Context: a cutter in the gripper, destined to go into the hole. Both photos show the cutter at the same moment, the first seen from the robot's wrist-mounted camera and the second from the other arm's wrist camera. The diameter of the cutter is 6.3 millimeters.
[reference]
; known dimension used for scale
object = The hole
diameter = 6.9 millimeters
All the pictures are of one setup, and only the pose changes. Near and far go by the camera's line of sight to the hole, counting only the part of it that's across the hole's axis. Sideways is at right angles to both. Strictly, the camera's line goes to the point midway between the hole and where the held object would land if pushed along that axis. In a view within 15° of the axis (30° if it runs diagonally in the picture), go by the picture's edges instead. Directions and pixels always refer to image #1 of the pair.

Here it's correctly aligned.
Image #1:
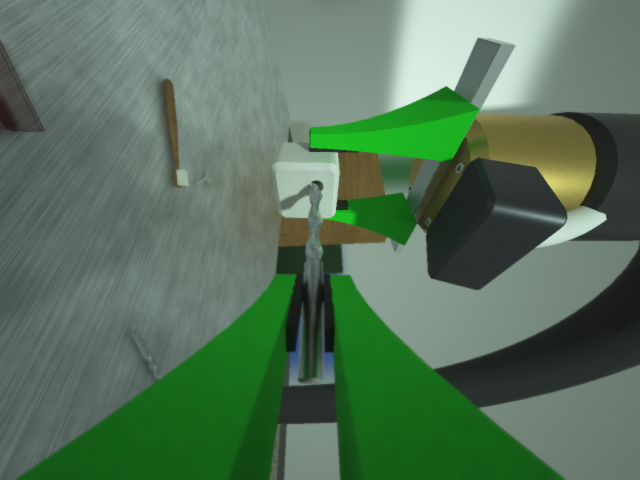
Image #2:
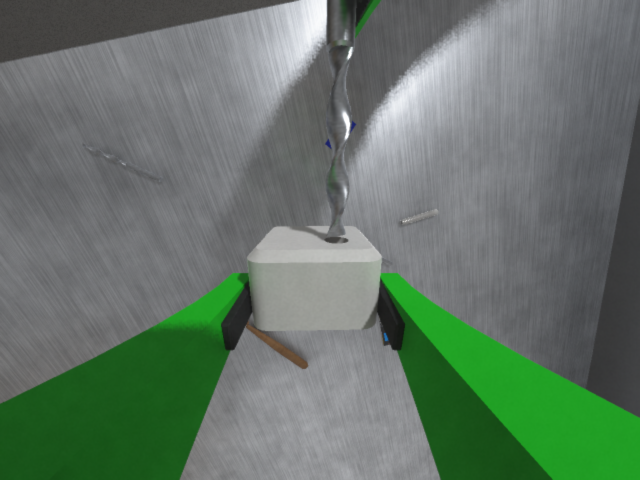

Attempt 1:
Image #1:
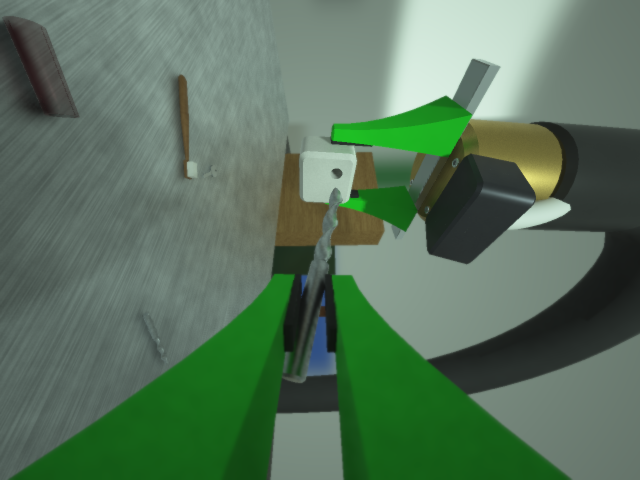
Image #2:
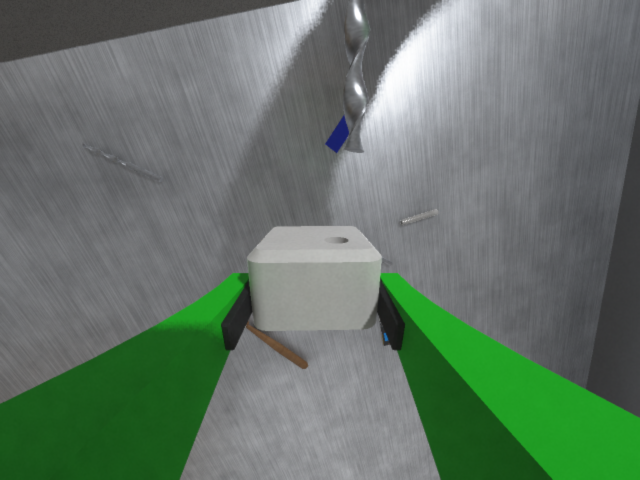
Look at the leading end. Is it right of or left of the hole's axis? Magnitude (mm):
0.1 mm left
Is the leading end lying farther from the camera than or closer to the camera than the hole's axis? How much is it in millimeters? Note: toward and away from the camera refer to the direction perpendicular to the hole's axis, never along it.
4.3 mm closer

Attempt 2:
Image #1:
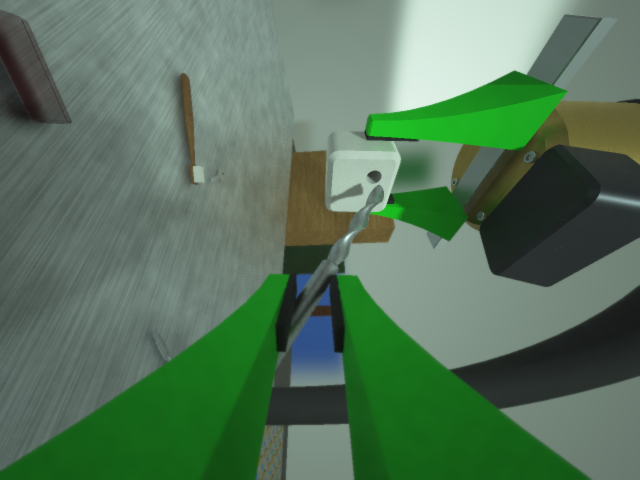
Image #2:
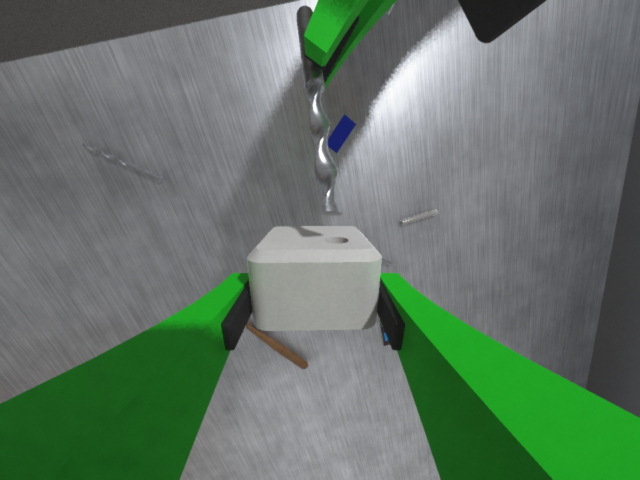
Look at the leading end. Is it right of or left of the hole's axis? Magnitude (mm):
1.2 mm right
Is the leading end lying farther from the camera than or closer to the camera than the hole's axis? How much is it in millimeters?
2.2 mm farther
